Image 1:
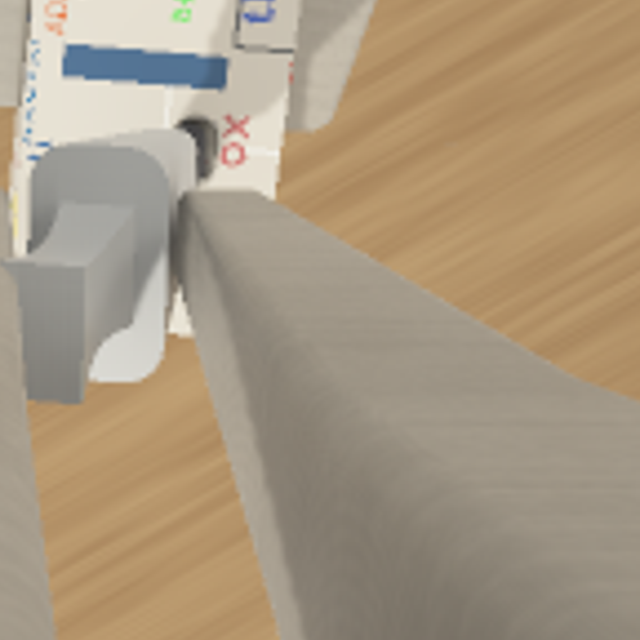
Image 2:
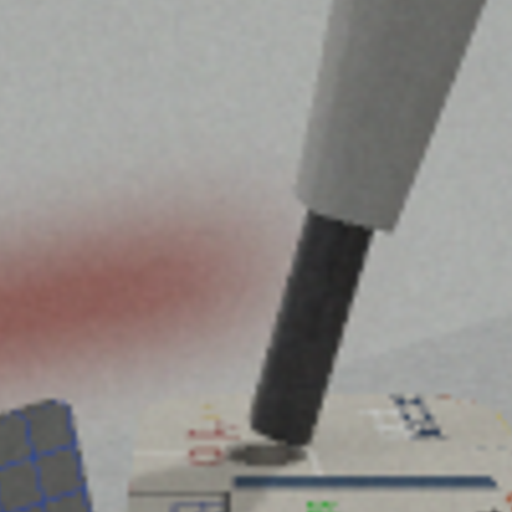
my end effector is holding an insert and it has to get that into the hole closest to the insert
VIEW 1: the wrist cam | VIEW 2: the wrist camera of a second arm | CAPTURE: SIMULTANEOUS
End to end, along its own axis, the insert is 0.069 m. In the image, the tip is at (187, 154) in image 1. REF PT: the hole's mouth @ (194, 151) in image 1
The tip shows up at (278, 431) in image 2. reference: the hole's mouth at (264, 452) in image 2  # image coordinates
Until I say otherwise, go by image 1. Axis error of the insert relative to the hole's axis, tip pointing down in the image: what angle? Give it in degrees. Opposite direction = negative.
2
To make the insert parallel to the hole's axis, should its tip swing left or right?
Left
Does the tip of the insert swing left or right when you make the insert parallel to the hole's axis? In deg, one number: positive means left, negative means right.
15
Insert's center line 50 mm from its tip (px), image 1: (96, 264)
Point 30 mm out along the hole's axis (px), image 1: (236, 224)
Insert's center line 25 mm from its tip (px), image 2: (381, 81)
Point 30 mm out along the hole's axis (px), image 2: (269, 13)
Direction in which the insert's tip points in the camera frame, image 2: [-0.26, 0.92, 0.30]
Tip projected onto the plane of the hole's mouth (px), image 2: (278, 452)
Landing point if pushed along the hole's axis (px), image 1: (185, 151)
